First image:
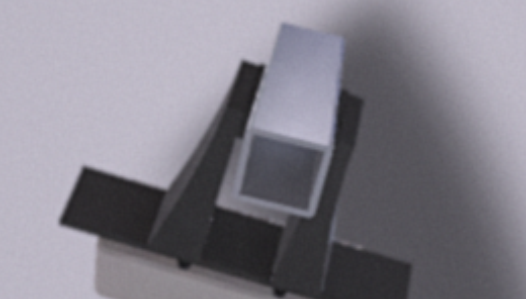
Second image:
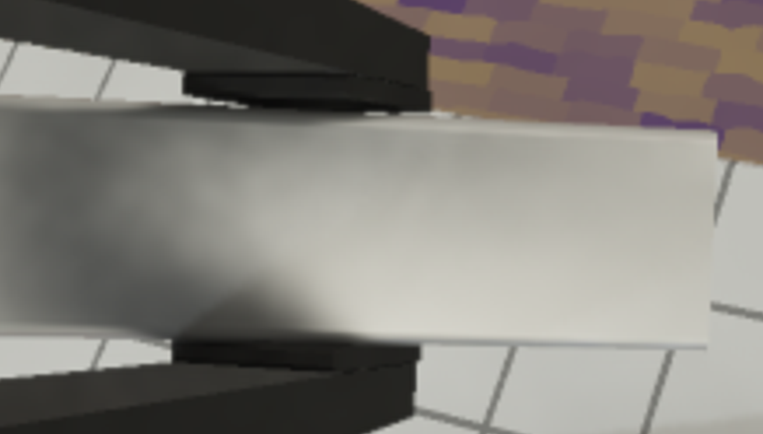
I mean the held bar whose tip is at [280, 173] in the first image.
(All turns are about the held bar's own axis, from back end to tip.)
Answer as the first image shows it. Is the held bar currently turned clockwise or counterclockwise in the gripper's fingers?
Counterclockwise
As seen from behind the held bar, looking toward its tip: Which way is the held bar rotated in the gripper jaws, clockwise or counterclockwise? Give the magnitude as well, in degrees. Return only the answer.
Clockwise, 4°
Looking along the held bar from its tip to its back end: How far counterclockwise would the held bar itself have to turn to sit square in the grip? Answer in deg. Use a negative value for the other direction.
-4
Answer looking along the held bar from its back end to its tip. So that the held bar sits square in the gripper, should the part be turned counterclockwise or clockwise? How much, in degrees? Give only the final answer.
Counterclockwise, 4°
